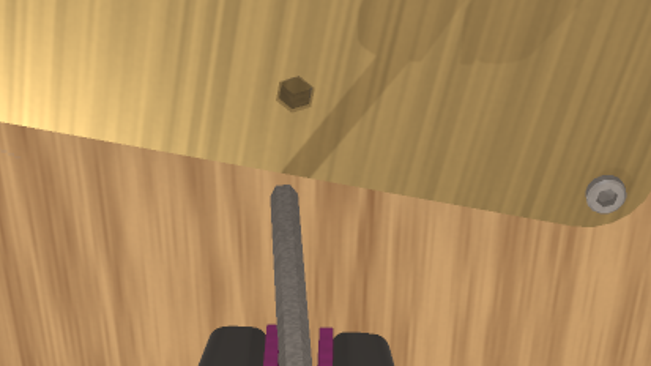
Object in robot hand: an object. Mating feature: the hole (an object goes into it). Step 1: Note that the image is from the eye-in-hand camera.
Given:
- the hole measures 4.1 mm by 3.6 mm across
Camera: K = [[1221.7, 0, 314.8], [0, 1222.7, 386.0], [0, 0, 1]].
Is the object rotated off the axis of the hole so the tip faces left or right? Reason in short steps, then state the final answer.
Tip at (284, 194)
30 mm back along its center line: (294, 350)
If it were straight, that would be at (270, 346)
The difference has a component of 24.6 px right
At about 9.7 px/mm, that's 24.6 / 9.7 = 2.5 mm
Its back end leans asin(2.5 / 30) = 5° that way, so its tip points left
Final answer: Left

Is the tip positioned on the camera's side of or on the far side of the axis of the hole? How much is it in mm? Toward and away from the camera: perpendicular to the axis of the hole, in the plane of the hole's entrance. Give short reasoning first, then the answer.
Tip at (284, 194), hole at (295, 94)
Gap along the axis ≈ 1.2 mm
Pushed straight in, it lands at (284, 189)
Its miss has a component of 95.3 px away from the camera
Scale that way ≈ 7.49 px/mm
Offset = 95.3 / 7.49 = 12.7 mm
Final answer: 12.7 mm to the far side

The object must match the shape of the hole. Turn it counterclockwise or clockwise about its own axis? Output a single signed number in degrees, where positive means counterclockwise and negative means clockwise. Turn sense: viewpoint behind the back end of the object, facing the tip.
+14
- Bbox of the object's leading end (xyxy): [270, 183, 297, 205]
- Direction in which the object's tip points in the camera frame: [-0.05, -0.65, 0.75]
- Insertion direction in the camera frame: [0.03, -0.64, 0.77]
